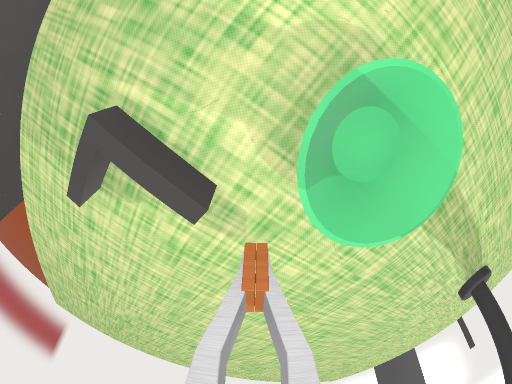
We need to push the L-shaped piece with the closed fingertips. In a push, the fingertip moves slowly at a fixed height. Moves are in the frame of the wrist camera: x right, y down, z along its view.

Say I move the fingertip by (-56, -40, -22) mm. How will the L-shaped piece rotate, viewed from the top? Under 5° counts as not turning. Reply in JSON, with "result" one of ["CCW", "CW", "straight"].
{"result": "straight"}
